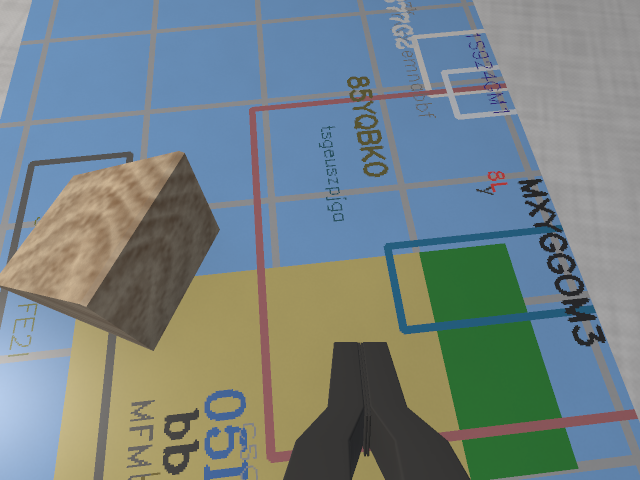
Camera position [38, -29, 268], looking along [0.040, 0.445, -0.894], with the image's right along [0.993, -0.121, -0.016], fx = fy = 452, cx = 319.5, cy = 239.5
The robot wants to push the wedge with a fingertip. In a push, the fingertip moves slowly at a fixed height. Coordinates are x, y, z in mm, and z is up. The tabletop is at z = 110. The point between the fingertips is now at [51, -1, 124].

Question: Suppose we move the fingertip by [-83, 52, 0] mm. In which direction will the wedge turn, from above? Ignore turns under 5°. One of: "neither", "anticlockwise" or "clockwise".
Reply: neither

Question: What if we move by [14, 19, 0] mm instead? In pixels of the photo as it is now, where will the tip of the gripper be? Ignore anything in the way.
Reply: [392, 299]
